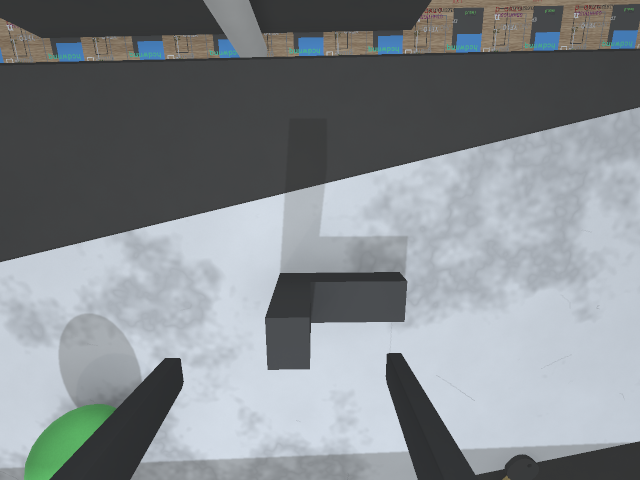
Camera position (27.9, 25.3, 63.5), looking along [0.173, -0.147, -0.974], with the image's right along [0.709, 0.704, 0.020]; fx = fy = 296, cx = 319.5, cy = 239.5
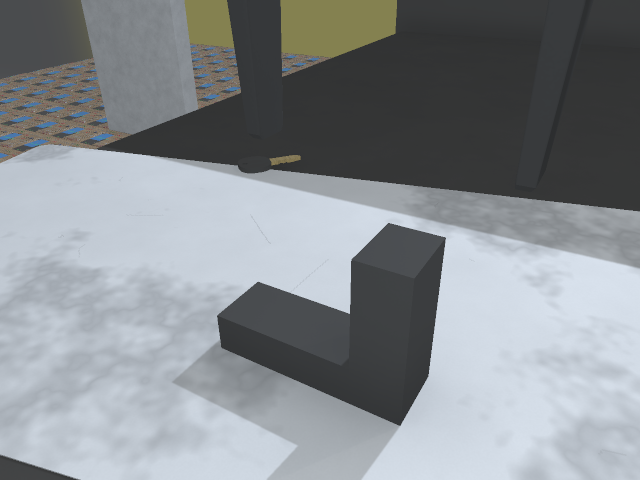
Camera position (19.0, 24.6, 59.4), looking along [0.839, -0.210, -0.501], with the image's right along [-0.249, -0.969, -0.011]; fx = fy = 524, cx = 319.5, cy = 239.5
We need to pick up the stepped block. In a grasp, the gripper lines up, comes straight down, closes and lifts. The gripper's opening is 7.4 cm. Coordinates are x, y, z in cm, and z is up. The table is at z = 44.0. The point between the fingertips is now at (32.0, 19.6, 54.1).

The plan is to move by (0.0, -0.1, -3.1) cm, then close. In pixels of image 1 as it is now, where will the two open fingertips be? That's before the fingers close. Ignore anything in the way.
(209, 329) and (368, 325)

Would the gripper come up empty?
Yes

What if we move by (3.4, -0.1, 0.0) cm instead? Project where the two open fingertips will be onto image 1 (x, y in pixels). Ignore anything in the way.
(250, 425) and (443, 420)

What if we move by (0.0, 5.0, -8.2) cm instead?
(293, 230) and (414, 228)
